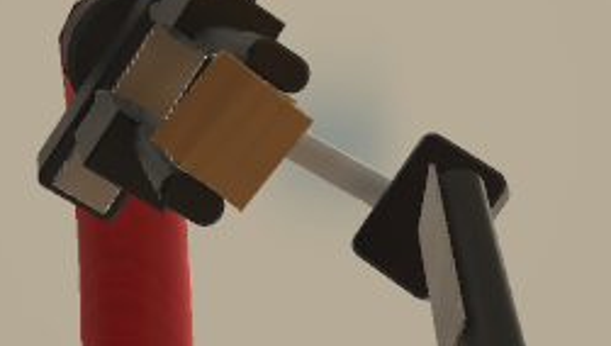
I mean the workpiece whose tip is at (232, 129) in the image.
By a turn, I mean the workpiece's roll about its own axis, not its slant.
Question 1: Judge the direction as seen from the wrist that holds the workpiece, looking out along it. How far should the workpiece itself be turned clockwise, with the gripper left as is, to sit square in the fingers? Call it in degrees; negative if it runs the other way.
6
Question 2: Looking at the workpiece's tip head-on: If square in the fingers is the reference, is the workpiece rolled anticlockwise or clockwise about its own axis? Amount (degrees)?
Clockwise, 6°
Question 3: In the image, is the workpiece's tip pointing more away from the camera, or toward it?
Toward
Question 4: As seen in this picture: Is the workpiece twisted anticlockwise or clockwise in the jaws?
Clockwise
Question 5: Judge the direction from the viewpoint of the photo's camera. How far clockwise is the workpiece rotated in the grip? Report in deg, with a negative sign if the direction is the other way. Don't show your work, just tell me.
6
